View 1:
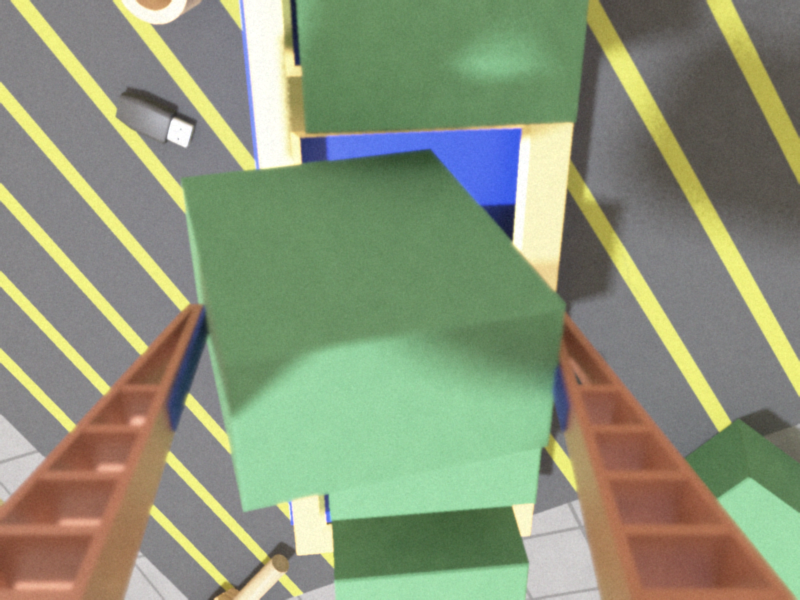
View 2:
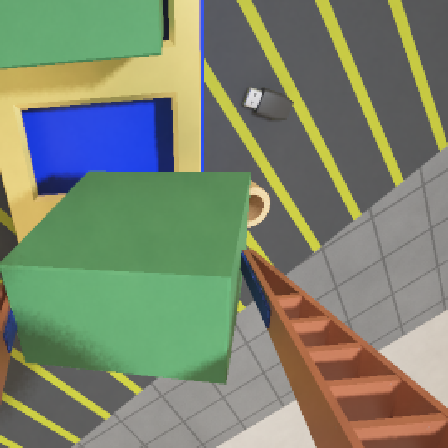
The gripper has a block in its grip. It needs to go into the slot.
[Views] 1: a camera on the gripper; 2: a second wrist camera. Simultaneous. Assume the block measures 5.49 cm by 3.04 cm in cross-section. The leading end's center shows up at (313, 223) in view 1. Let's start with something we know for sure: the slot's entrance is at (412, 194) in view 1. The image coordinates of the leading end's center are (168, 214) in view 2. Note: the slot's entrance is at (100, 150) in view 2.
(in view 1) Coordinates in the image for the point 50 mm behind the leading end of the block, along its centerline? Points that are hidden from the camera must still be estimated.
(372, 346)
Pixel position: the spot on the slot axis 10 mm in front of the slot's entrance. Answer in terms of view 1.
(416, 210)
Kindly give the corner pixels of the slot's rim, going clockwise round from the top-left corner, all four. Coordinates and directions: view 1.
(299, 139), (523, 129), (514, 245), (307, 256)
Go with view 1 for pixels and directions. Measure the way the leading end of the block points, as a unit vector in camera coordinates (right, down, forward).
[-0.30, -0.51, 0.80]
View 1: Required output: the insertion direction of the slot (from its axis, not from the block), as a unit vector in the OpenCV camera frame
[-0.11, -0.53, 0.84]
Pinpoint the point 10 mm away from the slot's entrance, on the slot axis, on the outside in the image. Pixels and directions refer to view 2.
(97, 158)
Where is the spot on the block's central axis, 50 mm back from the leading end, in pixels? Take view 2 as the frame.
(133, 287)
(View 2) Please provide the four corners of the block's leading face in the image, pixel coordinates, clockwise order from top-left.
(90, 172), (249, 172), (244, 255), (101, 248)
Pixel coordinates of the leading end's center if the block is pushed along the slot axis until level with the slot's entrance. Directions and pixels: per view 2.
(168, 176)
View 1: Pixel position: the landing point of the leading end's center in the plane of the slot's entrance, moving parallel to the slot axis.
(309, 157)
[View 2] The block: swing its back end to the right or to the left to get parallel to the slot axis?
right
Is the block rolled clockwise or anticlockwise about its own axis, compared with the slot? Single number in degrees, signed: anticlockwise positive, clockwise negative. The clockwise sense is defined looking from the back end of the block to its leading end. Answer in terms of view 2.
0
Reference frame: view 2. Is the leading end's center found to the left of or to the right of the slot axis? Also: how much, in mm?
right, 29.3 mm
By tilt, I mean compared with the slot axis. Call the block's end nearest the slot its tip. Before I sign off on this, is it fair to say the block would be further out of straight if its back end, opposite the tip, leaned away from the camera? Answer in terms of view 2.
Yes
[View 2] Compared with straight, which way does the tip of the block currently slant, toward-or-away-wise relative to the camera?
Toward the camera
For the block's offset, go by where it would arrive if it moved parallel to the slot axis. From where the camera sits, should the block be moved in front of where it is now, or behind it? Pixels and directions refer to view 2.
in front
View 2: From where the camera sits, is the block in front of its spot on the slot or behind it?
behind
